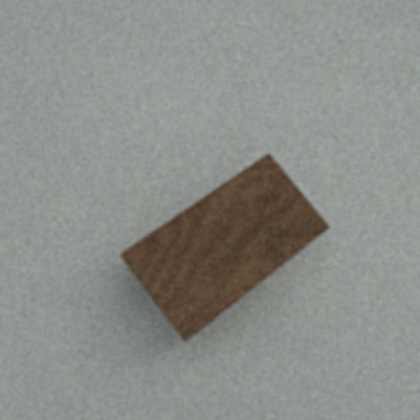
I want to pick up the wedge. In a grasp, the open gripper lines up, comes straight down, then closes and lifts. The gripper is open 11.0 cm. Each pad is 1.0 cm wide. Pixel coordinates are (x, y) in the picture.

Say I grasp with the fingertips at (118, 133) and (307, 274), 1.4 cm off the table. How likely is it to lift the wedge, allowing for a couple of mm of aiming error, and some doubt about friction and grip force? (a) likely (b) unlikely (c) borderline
a
